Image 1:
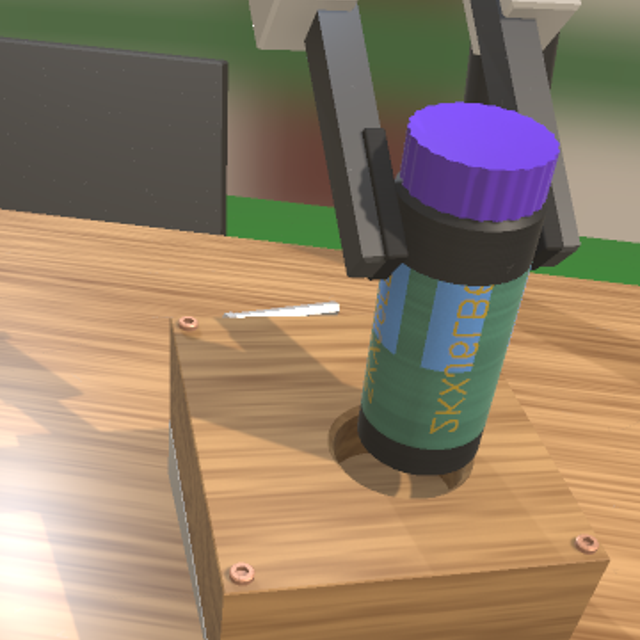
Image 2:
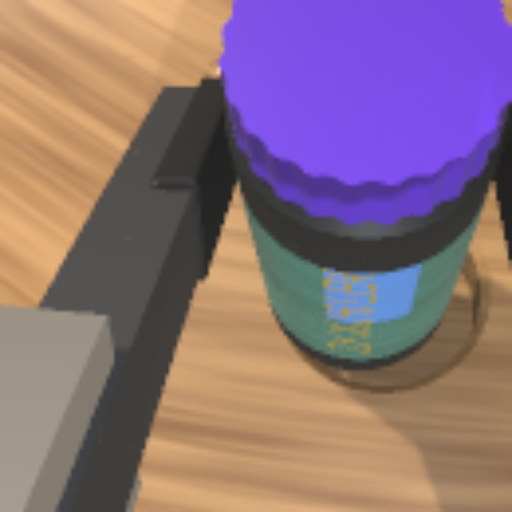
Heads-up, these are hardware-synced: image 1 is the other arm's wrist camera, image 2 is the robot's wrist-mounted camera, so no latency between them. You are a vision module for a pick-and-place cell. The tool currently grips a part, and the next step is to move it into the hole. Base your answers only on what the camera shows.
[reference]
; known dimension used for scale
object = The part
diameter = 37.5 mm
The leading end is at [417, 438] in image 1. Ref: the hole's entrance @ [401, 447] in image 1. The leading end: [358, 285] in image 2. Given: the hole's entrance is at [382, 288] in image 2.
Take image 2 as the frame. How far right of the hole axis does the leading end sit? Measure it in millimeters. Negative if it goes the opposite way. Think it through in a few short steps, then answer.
Leading end at [358, 285], hole at [382, 288]
Gap along the axis ≈ 2.9 mm
Pushed straight in, it lands at [359, 289]
Its miss has a component of 23.8 px left
Scale that way ≈ 4.77 px/mm
Offset = 23.8 / 4.77 = 5.0 mm
Final answer: -5.0
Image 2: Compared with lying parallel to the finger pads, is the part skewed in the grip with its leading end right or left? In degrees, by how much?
Left, 2 deg
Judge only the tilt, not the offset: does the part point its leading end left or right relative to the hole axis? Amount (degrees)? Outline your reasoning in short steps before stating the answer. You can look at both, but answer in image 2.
Leading end at [358, 285]
50 mm back along its center line: [362, 192]
If it were straight, that would be at [350, 195]
The difference has a component of 12.9 px right
At about 6.31 px/mm, that's 12.9 / 6.31 = 2.0 mm
Its back end leans asin(2.0 / 50) = 2° that way, so its leading end points left
Final answer: Left, 2 deg
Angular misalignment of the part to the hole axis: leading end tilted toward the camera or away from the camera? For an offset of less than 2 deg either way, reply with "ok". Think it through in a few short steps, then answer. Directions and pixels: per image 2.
If it were straight, the part would be seen about 17° from end-on
It's seen about 17° from end-on
Its back end leans 17 - 17 = 0°
Final answer: ok
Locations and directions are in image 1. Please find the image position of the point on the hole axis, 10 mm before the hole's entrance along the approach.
[407, 422]
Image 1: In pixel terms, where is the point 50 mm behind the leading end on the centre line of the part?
[448, 296]
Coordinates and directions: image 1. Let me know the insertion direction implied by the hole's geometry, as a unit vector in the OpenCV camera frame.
[-0.13, 0.69, 0.71]
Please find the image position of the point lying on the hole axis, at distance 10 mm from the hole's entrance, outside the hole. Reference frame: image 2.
[382, 274]
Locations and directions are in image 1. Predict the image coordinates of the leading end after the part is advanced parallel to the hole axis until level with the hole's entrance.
[415, 445]
